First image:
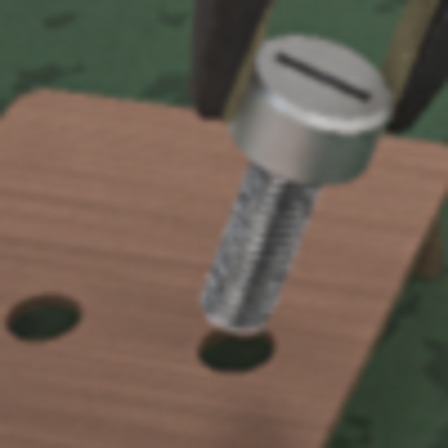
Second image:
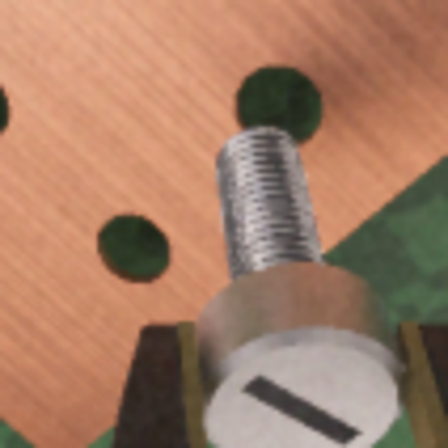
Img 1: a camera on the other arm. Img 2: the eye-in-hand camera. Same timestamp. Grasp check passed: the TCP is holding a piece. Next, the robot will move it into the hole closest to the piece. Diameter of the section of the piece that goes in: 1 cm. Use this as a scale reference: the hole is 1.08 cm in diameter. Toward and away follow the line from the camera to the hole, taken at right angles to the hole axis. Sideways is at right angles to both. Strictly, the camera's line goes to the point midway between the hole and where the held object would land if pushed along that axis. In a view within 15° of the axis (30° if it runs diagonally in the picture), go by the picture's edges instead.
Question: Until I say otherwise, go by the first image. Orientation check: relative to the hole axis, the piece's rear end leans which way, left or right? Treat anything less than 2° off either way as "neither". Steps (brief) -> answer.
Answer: Leading end at [234, 309]
30 mm back along its center line: [300, 136]
If it were straight, that would be at [213, 124]
The difference has a component of 85.2 px right
At about 8.0 px/mm, that's 85.2 / 8.0 = 10.6 mm
Its rear end leans asin(10.6 / 30) = 21° that way, so its leading end points left
Final answer: Right
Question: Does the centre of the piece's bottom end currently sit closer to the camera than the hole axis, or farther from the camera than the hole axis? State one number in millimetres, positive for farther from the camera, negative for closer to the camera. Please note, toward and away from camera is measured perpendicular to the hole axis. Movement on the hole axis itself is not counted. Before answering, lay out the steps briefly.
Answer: The first image: leading end at [234, 309], hole at [236, 348]
The second image: leading end at [257, 160], hole at [277, 109]
Let g be the gap along the axis, d the offset away from the first image's camera, and s the offset to the right in the first image
s ≈ 0.3 mm
In the first image it looks 5.2 mm out along the axis: 0.77 g + 0.64 d = 5.2
In the second image it looks 6.1 mm out along the axis: 0.43 g - 0.89 d - 0.13 s = 6.1
Solving: g = 8.9 mm, d = -2.6 mm
Final answer: -2.6
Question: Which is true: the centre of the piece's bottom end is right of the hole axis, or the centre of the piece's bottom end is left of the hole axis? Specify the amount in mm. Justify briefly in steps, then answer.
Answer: Leading end at [234, 309], hole at [236, 348]
Gap along the axis ≈ 8.9 mm
Pushed straight in, it lands at [240, 360]
Its miss has a component of 2.3 px right
Scale that way ≈ 7.4 px/mm
Offset = 2.3 / 7.4 = 0.3 mm
Final answer: Right, 0.3 mm
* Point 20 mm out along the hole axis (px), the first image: [223, 232]
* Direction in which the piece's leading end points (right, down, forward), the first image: [-0.36, 0.78, 0.51]
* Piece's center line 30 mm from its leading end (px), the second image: [289, 340]
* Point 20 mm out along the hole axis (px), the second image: [238, 183]
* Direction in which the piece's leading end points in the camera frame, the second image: [0.00, -0.73, 0.69]
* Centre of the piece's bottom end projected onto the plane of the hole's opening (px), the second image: [273, 129]
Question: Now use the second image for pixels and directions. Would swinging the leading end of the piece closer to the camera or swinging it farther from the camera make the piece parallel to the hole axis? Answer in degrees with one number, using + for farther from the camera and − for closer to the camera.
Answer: 1
